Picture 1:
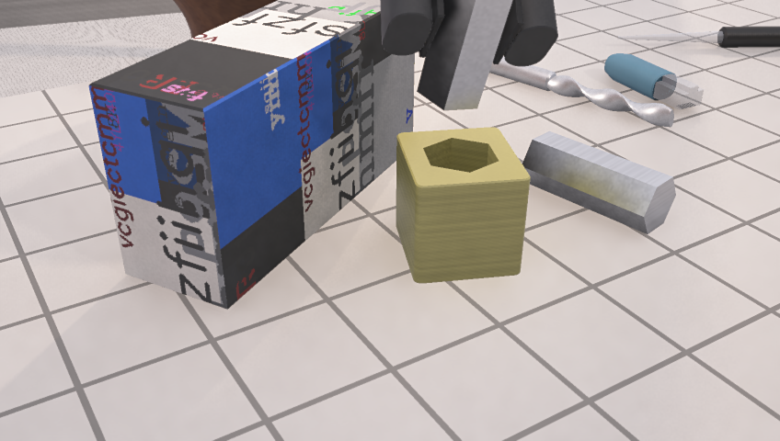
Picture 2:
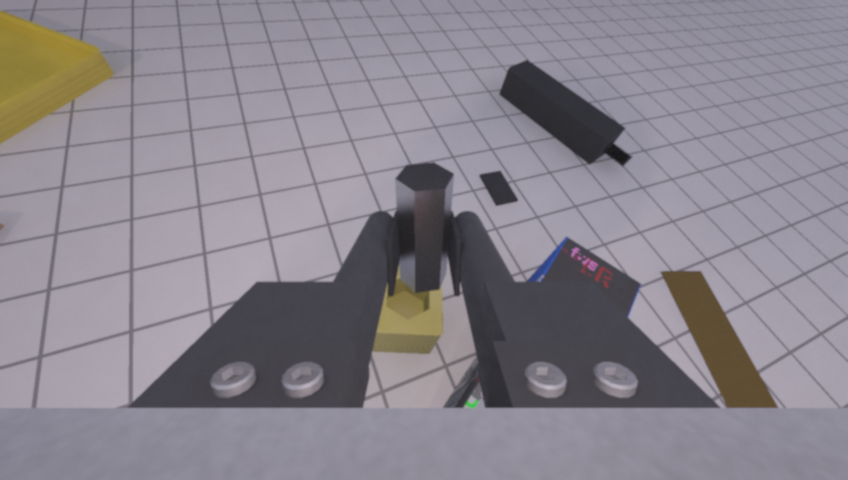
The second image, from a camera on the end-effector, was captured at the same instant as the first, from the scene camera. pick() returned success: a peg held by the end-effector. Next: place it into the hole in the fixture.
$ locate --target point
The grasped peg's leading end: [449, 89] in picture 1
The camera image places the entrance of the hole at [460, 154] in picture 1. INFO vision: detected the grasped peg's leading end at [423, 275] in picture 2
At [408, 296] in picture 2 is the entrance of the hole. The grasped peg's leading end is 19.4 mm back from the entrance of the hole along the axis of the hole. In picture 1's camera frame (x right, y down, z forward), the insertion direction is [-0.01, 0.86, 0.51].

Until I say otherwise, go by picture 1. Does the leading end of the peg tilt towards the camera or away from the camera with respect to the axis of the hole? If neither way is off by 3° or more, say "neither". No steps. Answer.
away

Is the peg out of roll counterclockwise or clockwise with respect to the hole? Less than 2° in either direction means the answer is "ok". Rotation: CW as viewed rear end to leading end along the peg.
clockwise

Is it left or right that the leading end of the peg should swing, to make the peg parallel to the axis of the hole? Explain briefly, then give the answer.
Leading end at [449, 89]
20 mm back along its center line: [468, 25]
If it were straight, that would be at [453, 14]
The difference has a component of 15.7 px right
At about 4.06 px/mm, that's 15.7 / 4.06 = 3.9 mm
Its rear end leans asin(3.9 / 20) = 11° that way, so its leading end points left
Answer: right

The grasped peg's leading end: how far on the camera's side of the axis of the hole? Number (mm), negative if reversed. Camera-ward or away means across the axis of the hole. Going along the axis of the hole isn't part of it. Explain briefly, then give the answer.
Picture 1: leading end at [449, 89], hole at [460, 154]
Picture 2: leading end at [423, 275], hole at [408, 296]
Let g be the gap along the axis, d the offset away from picture 1's camera, and s the offset to the right in picture 1
s ≈ -3.7 mm
In picture 1 it looks 16.7 mm out along the axis: 0.9 g + 0.44 d = 16.7
In picture 2 it looks 9.1 mm out along the axis: 0.41 g - 0.91 d + 0.03 s = 9.1
Solving: g = 19.3 mm, d = -1.4 mm
Answer: 1.4

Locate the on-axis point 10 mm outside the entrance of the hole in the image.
[462, 121]

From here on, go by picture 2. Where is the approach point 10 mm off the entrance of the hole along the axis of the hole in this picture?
[410, 286]

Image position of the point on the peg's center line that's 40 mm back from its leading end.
[424, 190]

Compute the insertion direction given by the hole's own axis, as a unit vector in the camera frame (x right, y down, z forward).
[-0.15, 0.54, 0.83]

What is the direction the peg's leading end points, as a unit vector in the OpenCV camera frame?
[-0.01, 0.76, 0.65]

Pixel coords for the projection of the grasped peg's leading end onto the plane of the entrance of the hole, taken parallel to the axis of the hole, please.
[417, 295]

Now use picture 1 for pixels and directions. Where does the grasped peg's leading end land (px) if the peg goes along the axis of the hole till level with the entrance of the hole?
[446, 156]

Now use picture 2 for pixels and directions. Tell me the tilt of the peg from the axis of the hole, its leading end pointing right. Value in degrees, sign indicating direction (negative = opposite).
11

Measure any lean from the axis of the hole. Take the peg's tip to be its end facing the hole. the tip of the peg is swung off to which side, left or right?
right

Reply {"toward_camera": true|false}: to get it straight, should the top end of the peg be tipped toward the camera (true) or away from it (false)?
{"toward_camera": true}
